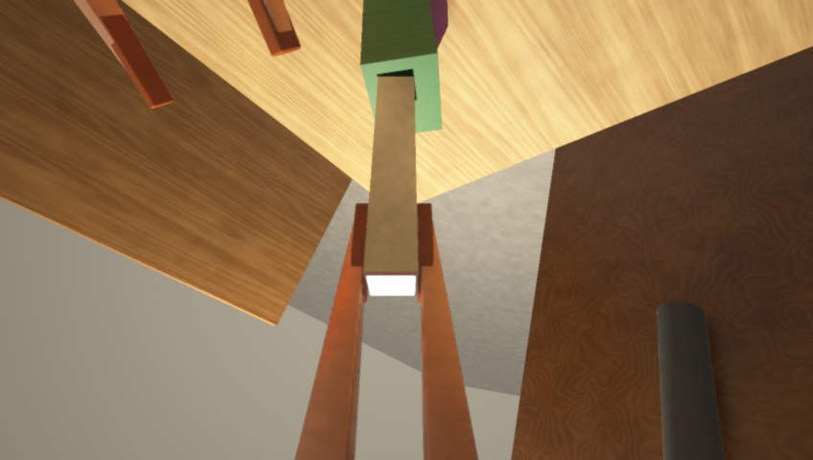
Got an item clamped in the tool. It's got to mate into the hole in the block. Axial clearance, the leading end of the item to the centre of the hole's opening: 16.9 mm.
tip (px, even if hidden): (396, 91)
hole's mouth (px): (397, 87)
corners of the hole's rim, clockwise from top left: (376, 74), (413, 68), (417, 100), (383, 104)
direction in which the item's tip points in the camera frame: [0.00, -0.84, 0.54]
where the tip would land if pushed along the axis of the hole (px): (395, 68)
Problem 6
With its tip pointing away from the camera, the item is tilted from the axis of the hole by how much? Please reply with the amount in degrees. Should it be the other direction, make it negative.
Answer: 0
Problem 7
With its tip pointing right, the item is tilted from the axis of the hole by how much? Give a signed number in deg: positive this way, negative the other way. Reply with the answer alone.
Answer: 3
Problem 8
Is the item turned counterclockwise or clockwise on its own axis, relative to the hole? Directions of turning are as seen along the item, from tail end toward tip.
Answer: clockwise
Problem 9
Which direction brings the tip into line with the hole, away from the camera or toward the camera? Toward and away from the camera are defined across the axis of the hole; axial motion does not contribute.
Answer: away
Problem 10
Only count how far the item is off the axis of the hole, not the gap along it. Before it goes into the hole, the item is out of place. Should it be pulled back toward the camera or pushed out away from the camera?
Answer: Pushed out
